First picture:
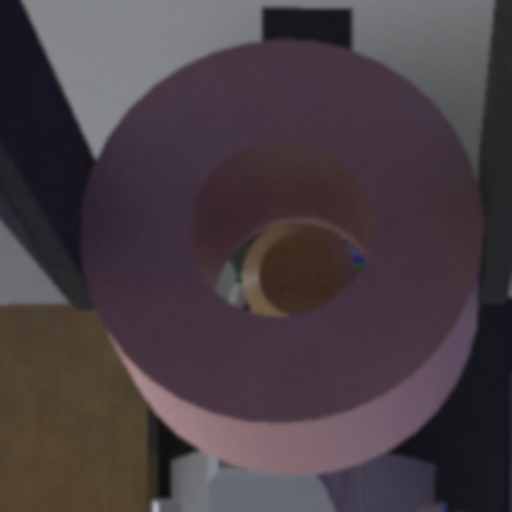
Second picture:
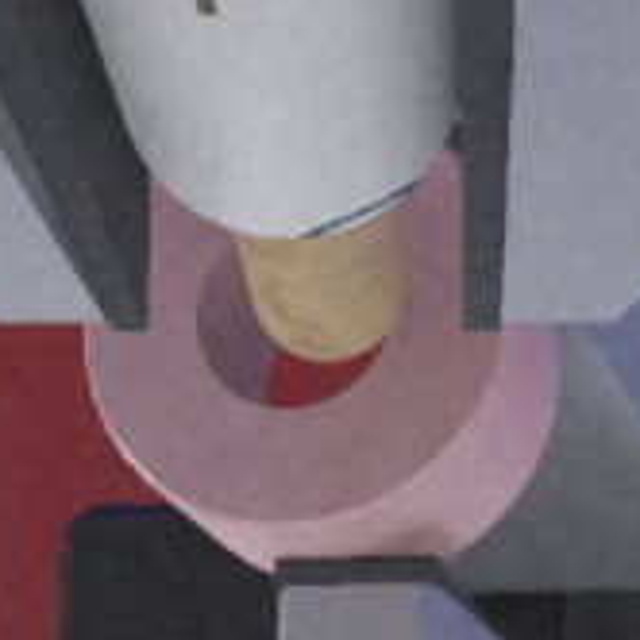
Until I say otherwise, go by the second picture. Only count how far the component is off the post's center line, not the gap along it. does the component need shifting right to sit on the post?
yes
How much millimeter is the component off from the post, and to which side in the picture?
1.9 mm to the left
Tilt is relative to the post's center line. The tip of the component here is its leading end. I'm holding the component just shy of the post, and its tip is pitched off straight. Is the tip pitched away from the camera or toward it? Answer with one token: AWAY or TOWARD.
AWAY
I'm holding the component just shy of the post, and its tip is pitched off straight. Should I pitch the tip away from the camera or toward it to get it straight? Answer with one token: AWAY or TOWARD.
TOWARD
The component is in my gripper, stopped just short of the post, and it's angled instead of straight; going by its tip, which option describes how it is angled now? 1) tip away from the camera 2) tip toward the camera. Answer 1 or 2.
1
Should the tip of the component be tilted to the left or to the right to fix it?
The tip should be tilted to the right.
